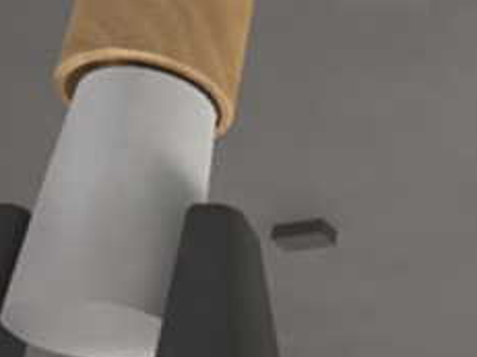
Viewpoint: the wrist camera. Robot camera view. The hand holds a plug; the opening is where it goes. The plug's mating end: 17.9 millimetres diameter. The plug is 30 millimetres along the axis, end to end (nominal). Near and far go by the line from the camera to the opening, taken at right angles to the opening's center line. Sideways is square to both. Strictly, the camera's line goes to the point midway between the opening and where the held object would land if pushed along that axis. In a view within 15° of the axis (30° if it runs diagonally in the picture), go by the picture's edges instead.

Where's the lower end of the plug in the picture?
(147,106)
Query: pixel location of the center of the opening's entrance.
(145,103)
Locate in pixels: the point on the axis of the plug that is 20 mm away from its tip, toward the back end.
(114,250)
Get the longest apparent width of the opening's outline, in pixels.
160
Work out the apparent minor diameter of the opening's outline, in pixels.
77
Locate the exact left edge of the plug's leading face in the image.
(77,89)
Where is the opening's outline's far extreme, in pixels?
(137,138)
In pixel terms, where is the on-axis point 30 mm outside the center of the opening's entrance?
(94,323)
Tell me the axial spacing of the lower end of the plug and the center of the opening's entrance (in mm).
2
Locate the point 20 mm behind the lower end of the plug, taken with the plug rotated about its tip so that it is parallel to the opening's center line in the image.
(114,250)
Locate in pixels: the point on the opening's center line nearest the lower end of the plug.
(142,115)
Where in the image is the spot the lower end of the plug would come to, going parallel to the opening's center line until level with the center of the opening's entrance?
(150,94)
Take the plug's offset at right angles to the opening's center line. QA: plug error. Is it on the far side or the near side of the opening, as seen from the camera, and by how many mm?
Near side, 2 mm
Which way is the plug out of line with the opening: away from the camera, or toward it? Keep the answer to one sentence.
It is out of line toward the camera.
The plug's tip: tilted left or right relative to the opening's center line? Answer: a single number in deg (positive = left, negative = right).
0
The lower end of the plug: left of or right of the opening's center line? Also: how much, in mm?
0 mm
